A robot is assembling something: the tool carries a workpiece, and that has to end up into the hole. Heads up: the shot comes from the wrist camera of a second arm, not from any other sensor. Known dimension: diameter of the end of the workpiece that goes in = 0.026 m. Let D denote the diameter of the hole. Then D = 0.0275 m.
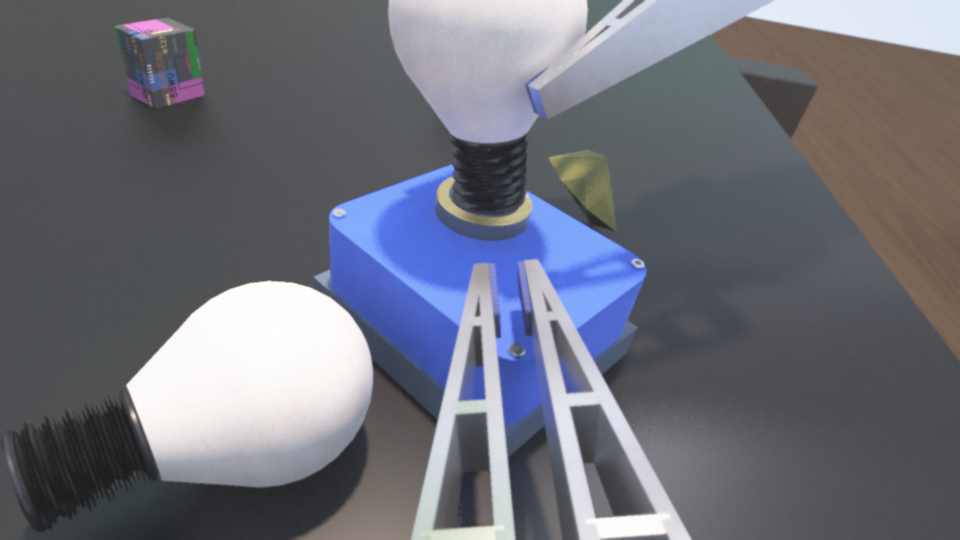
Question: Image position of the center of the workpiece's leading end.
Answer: (489,199)

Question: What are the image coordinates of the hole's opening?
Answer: (484,197)

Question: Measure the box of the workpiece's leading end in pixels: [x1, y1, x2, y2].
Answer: [456, 184, 523, 215]

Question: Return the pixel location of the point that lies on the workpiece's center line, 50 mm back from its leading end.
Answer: (488,50)

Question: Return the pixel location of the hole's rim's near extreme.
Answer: (481,216)

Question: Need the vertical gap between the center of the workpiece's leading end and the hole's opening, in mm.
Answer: 8 mm

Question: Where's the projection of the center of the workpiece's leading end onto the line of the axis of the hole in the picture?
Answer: (488,179)

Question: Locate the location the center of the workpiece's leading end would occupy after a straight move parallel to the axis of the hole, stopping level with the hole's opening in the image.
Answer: (486,217)

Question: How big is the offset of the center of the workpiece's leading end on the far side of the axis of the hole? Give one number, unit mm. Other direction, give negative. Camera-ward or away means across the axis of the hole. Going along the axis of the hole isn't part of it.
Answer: -14

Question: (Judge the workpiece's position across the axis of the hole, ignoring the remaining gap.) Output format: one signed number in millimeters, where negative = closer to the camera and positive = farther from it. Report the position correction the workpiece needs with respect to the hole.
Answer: 14

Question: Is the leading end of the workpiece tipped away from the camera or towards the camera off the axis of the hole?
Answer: Towards

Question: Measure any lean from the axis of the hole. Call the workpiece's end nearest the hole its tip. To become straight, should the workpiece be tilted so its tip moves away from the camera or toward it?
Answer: It should be tilted so its tip moves away from the camera.

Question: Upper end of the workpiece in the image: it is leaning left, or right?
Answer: left

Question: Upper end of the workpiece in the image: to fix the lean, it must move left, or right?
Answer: right

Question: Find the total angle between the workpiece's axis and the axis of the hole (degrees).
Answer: 10.2°
